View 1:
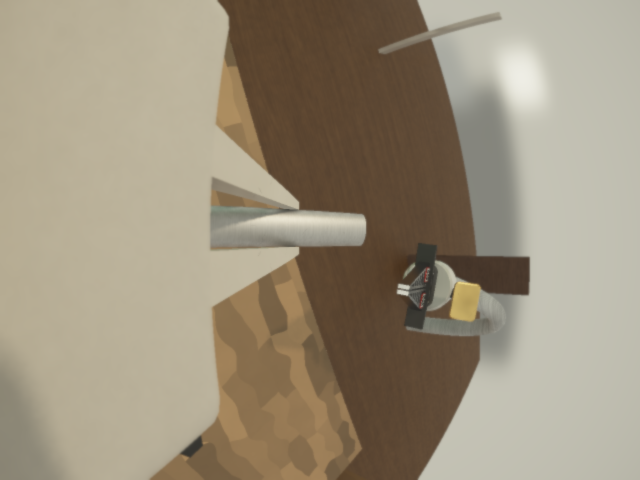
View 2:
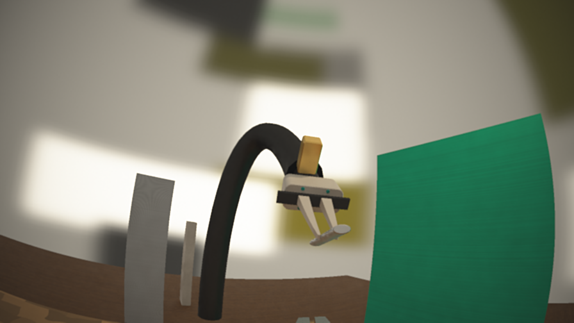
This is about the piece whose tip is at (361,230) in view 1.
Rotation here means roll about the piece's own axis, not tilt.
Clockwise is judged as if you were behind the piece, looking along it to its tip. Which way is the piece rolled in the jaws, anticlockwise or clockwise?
Clockwise

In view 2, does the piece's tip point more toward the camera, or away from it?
Toward
